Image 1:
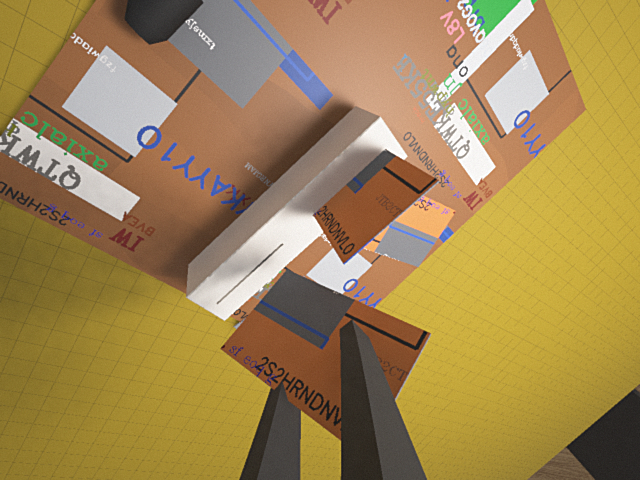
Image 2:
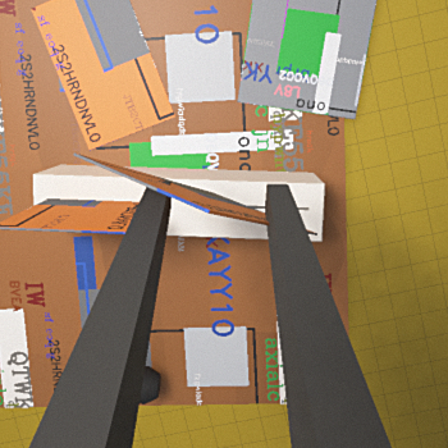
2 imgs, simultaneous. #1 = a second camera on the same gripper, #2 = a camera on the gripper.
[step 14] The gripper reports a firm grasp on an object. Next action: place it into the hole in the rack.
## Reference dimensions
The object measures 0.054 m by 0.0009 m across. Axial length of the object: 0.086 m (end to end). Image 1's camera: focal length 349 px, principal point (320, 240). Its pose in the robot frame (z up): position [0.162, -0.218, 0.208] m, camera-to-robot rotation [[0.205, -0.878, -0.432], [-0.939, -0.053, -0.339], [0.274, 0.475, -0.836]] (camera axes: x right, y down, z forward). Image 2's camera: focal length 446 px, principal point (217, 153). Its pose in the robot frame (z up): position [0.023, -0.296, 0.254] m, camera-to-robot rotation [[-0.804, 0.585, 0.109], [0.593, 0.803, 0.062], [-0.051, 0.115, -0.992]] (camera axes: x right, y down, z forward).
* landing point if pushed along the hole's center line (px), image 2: (259, 200)
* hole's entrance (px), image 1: (249, 274)

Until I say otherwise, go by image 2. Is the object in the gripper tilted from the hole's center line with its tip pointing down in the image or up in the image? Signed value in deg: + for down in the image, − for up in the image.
18
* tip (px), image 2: (261, 212)
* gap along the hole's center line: 24.8 mm

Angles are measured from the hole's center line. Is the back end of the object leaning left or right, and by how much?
Left, 27°

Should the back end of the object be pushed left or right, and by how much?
Right, 27°
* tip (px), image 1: (255, 306)

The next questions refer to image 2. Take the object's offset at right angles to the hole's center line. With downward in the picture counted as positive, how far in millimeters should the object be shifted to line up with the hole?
+3.5 mm

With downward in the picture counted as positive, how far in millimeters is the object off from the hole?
-3.5 mm

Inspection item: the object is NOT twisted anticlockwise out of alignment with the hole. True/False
True
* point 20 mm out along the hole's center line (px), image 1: (253, 295)
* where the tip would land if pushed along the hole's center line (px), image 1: (250, 280)
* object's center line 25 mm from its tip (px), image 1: (288, 326)
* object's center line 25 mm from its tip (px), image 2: (235, 205)
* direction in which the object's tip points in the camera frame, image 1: [-0.76, -0.26, 0.60]

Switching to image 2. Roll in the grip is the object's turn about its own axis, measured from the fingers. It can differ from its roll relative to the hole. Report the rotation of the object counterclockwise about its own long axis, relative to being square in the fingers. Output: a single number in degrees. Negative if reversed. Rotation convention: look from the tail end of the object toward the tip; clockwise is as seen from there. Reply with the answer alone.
-21
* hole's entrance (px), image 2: (253, 207)
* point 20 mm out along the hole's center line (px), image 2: (255, 217)
